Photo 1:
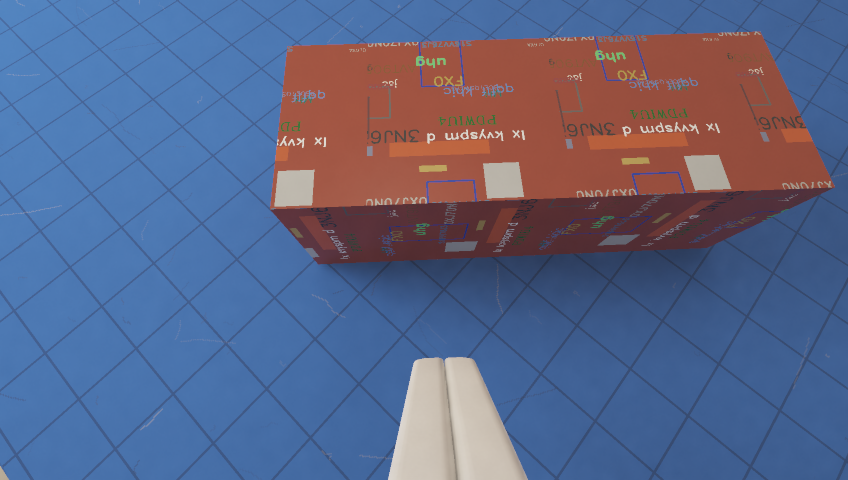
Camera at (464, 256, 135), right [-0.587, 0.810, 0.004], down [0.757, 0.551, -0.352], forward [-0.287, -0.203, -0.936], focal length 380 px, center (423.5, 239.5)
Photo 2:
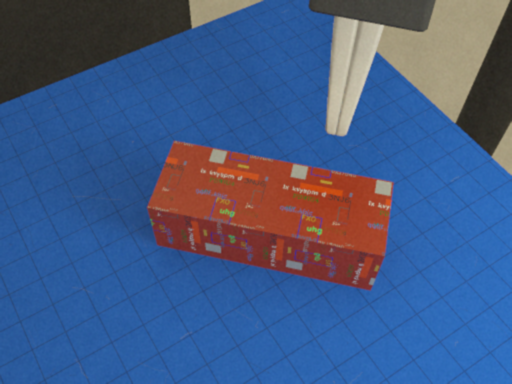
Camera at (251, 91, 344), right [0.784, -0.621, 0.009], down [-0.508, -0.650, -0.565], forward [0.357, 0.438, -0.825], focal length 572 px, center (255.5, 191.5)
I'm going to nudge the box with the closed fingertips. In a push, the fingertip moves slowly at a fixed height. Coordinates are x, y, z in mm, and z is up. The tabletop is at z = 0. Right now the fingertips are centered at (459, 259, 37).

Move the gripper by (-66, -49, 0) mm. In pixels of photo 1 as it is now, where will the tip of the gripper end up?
(435, 100)

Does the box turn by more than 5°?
Yes

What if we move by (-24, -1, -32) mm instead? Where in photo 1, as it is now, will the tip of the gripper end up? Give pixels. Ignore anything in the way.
(477, 311)

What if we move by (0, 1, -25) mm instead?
(441, 375)

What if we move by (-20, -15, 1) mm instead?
(439, 270)

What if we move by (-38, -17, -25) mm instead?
(462, 247)
